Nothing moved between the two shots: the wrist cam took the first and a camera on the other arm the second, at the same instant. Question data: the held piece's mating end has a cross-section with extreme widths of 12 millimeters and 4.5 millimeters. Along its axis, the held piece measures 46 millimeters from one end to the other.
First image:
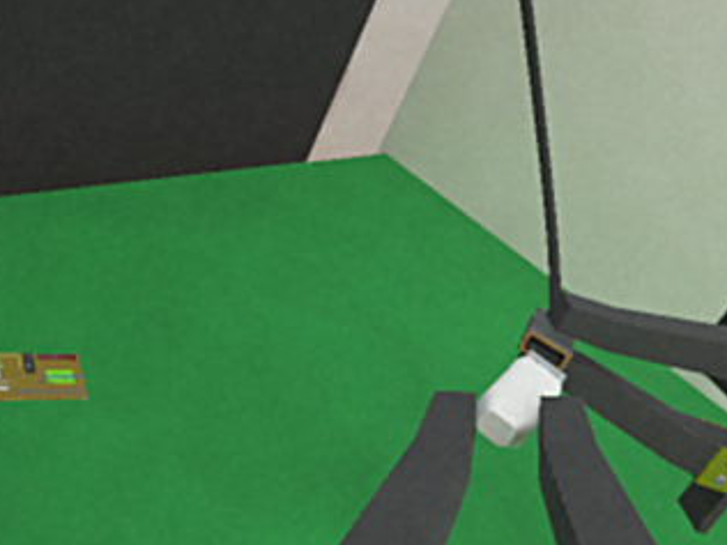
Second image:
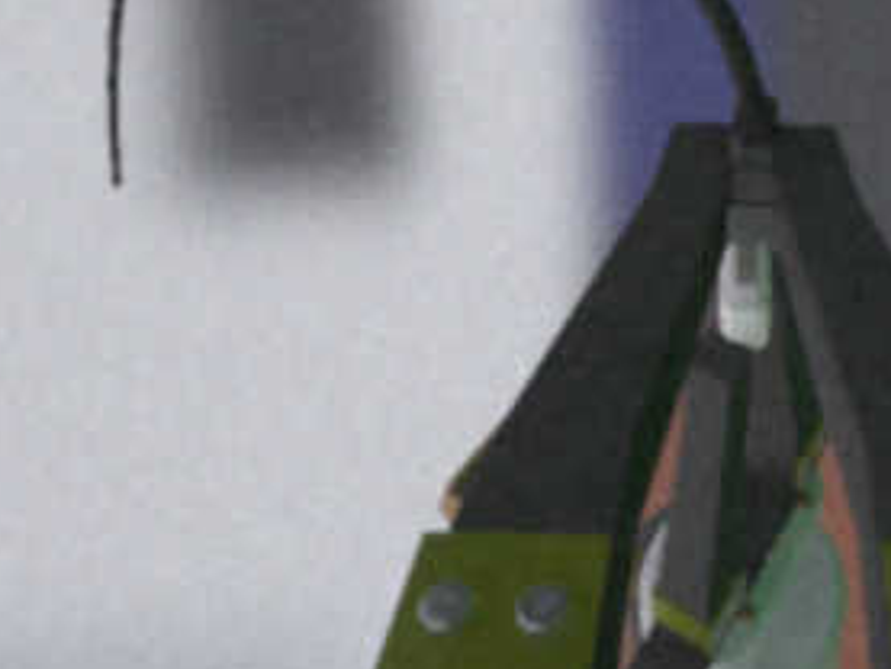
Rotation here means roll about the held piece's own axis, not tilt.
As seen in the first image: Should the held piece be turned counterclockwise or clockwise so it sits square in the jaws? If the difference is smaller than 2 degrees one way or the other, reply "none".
Counterclockwise
